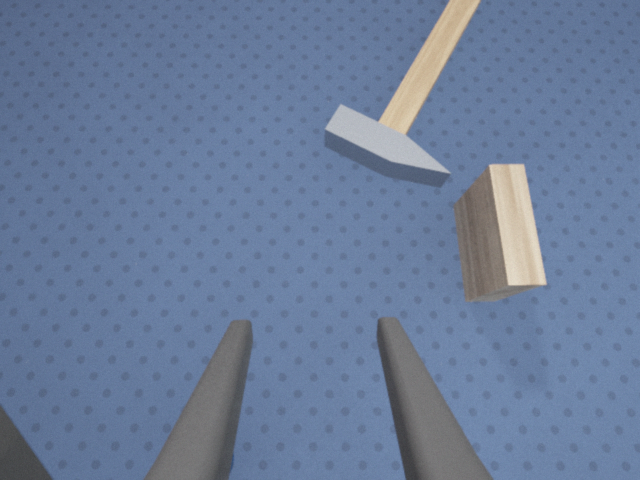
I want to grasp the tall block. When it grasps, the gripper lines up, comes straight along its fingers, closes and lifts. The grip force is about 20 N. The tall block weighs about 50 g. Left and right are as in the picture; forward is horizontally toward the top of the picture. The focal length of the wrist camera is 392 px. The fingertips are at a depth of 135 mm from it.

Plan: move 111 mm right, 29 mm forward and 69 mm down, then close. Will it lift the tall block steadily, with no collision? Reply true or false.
true

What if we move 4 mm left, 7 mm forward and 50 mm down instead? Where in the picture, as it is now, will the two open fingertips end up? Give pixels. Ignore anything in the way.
[261, 323] and [352, 322]

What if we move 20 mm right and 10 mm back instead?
[310, 361] and [437, 358]
